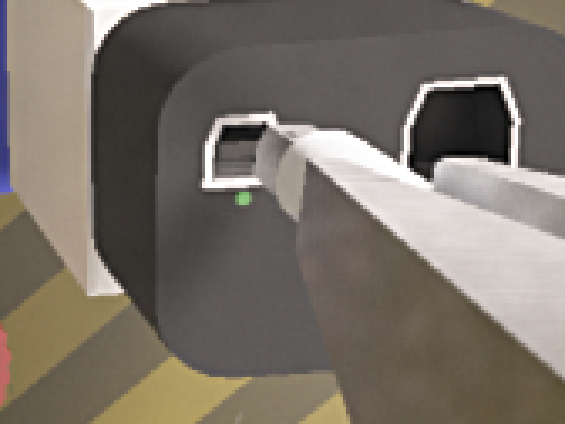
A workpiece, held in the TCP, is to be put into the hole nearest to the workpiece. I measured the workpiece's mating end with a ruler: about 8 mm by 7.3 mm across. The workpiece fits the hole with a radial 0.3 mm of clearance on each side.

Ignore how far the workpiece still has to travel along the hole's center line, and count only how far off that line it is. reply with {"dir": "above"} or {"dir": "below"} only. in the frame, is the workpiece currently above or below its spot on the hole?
{"dir": "above"}

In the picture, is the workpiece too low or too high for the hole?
It's too high in the picture.

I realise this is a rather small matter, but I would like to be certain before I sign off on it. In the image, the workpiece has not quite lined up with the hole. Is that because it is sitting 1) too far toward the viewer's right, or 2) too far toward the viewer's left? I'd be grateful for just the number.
1

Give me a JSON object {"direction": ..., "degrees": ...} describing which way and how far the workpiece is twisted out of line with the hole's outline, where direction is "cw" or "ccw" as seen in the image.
{"direction": "cw", "degrees": 5}
